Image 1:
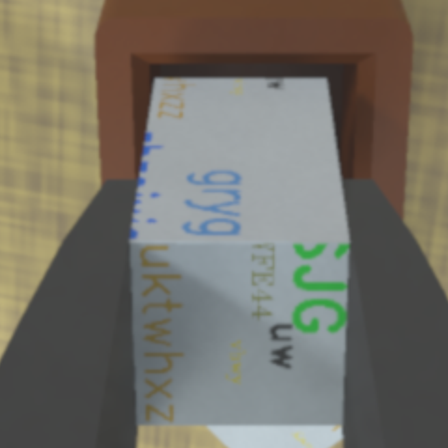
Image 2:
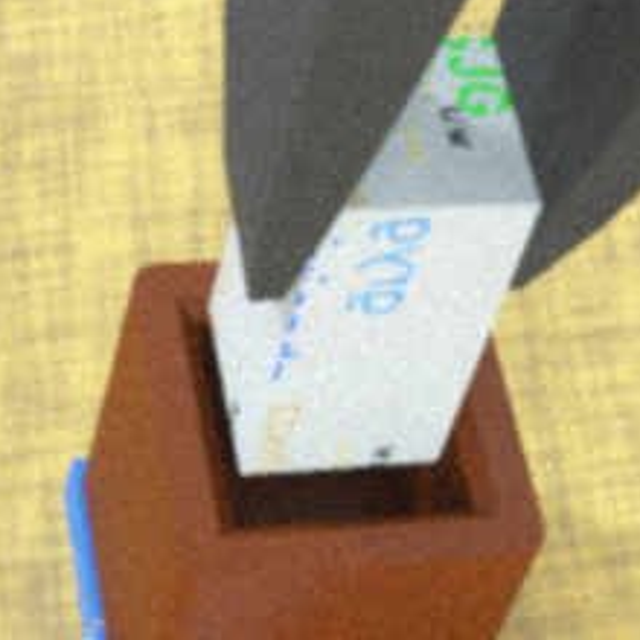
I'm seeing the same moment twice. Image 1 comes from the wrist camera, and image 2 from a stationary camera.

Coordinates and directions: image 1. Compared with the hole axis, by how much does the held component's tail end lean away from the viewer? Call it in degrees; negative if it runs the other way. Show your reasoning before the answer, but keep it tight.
If it were straight, the held component would be seen about 24° from end-on
It's seen about 24° from end-on
Its tail end leans 24 - 24 = 0°
Answer: 0
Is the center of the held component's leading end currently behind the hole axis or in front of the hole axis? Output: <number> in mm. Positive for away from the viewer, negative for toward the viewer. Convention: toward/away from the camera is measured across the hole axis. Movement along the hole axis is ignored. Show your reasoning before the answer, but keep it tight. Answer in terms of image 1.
Image 1: tip at [240, 156], hole at [253, 165]
Image 2: tip at [321, 382], hole at [336, 404]
Let g be the gap along the axis, d the offset away from image 1's camera, and s the offset to the right in image 1
s ≈ -1.4 mm
In image 1 it looks -1.0 mm out along the axis: 0.41 g + 0.91 d + 0.01 s = -1.0
In image 2 it looks 1.4 mm out along the axis: 0.59 g - 0.71 d + 0.38 s = 1.4
Solving: g = 1.3 mm, d = -1.7 mm
Answer: -1.7
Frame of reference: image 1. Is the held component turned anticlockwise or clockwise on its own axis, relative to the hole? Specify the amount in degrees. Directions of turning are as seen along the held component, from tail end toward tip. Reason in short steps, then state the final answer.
Across its tip, its midline runs from [157, 156] to [324, 157]
Matched to the hole, that would run from [157, 156] to [324, 157]
So it's rolled about 0°
Answer: 0 deg
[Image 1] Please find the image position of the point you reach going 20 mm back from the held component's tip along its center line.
[240, 235]
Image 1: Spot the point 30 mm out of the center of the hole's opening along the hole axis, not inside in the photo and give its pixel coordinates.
[255, 289]
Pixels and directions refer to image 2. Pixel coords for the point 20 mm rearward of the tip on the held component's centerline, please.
[363, 260]
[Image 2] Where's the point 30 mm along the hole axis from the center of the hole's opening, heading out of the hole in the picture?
[403, 216]
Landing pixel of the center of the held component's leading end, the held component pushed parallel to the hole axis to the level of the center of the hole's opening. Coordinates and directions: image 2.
[318, 390]
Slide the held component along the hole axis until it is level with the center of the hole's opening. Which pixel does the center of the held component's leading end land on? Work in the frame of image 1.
[240, 152]
